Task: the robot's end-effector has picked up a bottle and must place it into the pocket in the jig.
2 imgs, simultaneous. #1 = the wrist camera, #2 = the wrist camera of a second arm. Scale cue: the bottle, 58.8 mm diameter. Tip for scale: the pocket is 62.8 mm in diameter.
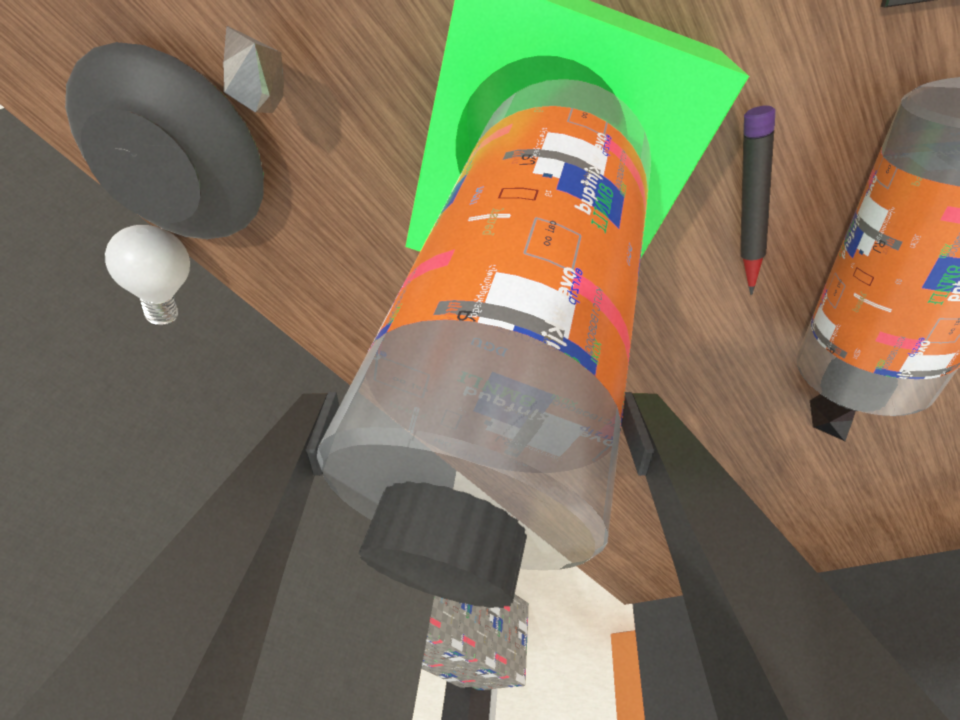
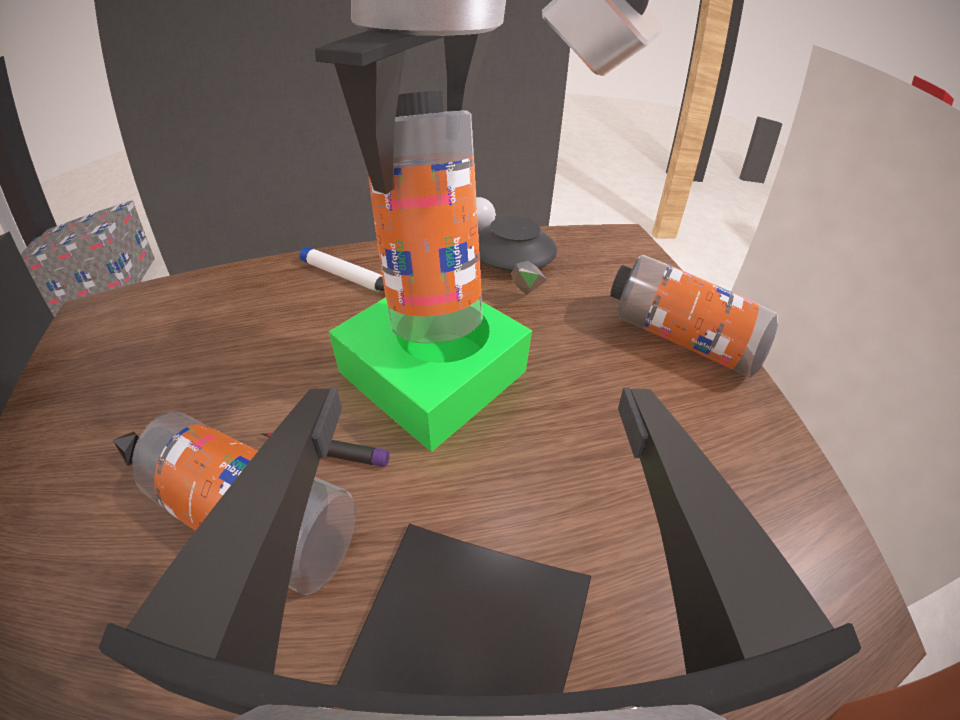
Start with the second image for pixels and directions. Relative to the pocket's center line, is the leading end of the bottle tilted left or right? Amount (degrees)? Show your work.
Leading end at (436, 321)
50 mm back along its center line: (428, 246)
If it were straight, that would be at (434, 254)
The difference has a component of 5.6 px left
At about 1.73 px/mm, that's 5.6 / 1.73 = 3.2 mm
Its back end leans asin(3.2 / 50) = 4° that way, so its leading end points right
Answer: Right, 4°
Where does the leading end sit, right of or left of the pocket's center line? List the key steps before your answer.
Leading end at (436, 321), pocket at (442, 329)
Gap along the axis ≈ 13.1 mm
Pushed straight in, it lands at (437, 336)
Its miss has a component of 5.8 px left
Scale that way ≈ 1.51 px/mm
Offset = 5.8 / 1.51 = 3.8 mm
Answer: Left
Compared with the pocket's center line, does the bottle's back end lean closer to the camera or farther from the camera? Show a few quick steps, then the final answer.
If it were straight, the bottle would be seen about 50° from end-on
It's seen about 62° from end-on
Its back end leans 62 - 50 = 12° farther from the camera, so its leading end points closer to the camera
Answer: Farther
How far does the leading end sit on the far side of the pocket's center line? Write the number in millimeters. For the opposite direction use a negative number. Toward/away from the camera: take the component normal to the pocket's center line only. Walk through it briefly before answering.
The second image: leading end at (436, 321), pocket at (442, 329)
The first image: leading end at (562, 166), pocket at (539, 153)
Let g be the gap along the axis, d the offset away from the second image's camera, and s the offset to the right in the second image
s ≈ -3.8 mm
In the second image it looks 5.0 mm out along the axis: 0.75 g + 0.66 d + 0.01 s = 5.0
In the first image it looks 8.2 mm across the axis (right is positive): -0.86 d - 0.51 s = 8.2
Solving: g = 13.1 mm, d = -7.3 mm
Answer: -7.3
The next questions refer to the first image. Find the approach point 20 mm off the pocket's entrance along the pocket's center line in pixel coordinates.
(537, 175)
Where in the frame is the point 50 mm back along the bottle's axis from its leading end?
(533, 260)
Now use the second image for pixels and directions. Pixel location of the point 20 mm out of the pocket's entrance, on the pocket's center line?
(442, 305)
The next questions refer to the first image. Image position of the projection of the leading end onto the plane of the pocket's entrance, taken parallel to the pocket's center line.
(561, 152)
